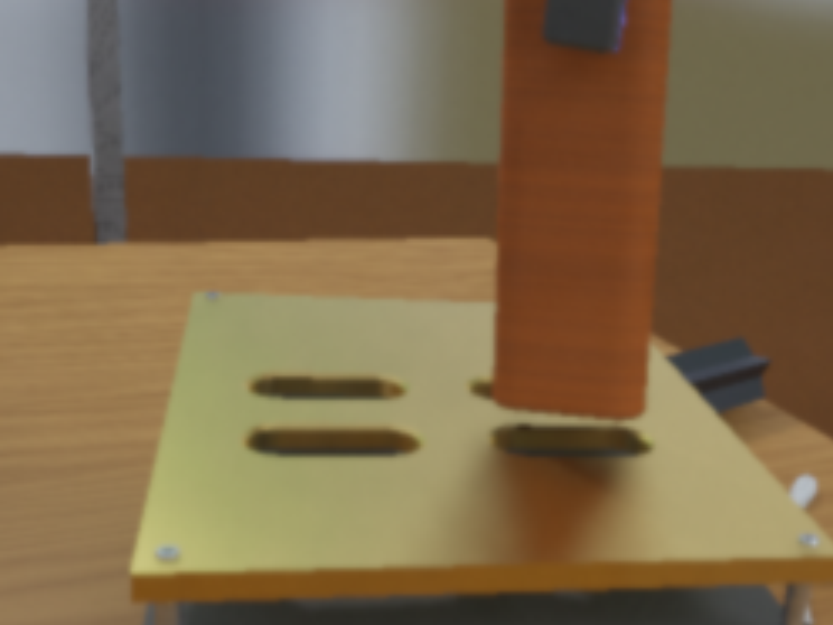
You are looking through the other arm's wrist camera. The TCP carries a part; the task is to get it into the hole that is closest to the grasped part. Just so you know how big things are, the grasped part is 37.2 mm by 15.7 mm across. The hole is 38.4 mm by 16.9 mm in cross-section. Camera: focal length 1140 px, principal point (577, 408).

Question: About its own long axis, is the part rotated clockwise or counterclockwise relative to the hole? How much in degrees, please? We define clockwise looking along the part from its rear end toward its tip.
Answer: clockwise, 27 deg
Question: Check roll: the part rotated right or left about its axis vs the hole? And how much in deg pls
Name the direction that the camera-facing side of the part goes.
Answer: left, 27 deg
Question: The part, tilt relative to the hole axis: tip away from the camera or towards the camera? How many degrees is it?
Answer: towards, 7 deg
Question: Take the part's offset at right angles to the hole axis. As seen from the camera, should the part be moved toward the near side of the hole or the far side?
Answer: near
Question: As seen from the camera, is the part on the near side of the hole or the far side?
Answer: far
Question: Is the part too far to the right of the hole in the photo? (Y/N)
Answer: N
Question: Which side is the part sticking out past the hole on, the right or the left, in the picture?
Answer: left
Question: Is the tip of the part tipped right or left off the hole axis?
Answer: right
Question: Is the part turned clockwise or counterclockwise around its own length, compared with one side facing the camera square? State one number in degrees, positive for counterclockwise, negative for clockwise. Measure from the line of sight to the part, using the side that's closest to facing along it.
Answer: -12
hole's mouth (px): (572, 440)
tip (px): (568, 409)
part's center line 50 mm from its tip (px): (578, 196)
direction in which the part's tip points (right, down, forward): [-0.05, 0.97, 0.24]
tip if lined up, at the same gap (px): (574, 419)
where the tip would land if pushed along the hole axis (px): (565, 430)
